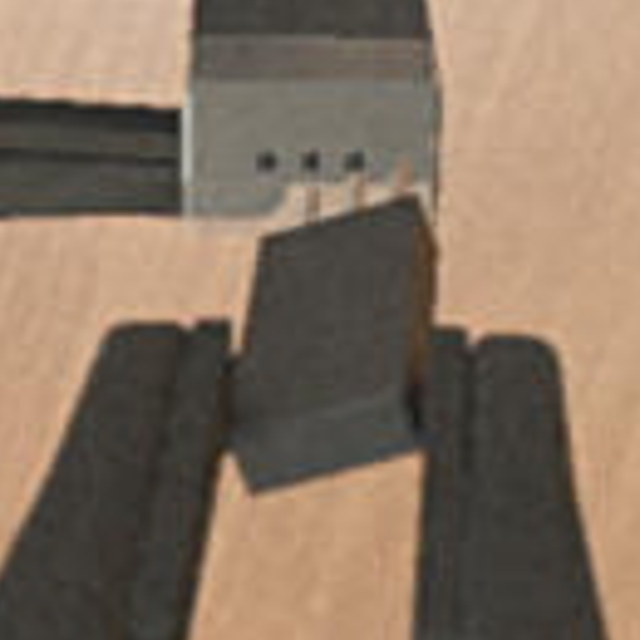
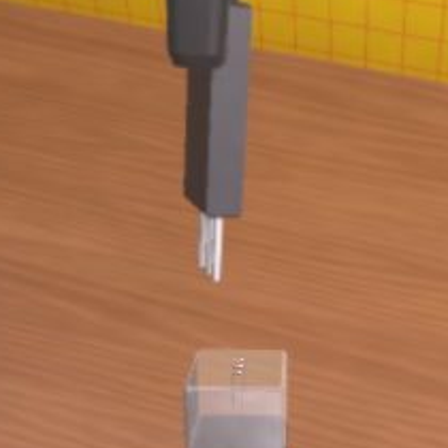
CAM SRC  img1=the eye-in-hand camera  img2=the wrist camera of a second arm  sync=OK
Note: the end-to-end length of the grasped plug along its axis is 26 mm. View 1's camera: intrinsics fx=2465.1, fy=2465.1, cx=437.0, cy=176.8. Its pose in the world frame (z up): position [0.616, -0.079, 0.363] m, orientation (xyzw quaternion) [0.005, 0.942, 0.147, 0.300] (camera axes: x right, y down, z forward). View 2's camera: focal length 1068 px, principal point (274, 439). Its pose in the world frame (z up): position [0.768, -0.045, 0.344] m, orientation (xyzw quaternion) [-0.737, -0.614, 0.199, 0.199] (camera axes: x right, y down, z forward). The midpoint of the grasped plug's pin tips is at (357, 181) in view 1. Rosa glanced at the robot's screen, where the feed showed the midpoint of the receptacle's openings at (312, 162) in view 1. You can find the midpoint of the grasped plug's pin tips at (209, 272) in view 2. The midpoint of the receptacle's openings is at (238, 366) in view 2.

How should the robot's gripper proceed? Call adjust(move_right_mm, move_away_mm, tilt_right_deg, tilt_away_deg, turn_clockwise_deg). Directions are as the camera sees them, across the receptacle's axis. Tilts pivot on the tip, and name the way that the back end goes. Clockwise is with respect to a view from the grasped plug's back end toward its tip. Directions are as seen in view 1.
adjust(-2.5, 2.8, 5, -4, 21)

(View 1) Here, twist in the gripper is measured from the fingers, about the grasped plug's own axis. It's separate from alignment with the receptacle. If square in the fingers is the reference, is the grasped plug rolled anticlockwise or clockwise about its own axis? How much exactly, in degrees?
Anticlockwise, 20°

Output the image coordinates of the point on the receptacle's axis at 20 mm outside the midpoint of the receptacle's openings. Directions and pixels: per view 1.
(318, 320)

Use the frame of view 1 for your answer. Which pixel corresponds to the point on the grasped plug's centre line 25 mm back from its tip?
(325, 438)

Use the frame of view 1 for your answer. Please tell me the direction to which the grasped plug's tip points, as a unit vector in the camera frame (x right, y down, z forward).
[0.03, -0.46, 0.89]

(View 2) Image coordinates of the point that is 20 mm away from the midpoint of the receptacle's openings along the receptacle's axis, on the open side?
(235, 166)

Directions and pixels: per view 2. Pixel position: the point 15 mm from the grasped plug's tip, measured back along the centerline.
(215, 120)

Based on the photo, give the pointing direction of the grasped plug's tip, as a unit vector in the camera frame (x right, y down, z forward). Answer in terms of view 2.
[-0.07, 0.91, 0.42]

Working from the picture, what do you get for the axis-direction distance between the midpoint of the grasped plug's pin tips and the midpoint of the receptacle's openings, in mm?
9 mm

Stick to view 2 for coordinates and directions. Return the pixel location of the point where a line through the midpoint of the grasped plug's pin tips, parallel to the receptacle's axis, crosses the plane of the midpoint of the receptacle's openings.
(210, 360)

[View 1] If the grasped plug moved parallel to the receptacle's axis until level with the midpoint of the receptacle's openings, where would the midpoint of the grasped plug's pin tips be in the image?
(352, 115)

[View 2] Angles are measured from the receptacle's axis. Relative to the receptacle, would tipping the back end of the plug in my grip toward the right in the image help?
No

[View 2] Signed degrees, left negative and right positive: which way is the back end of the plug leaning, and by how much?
+4°
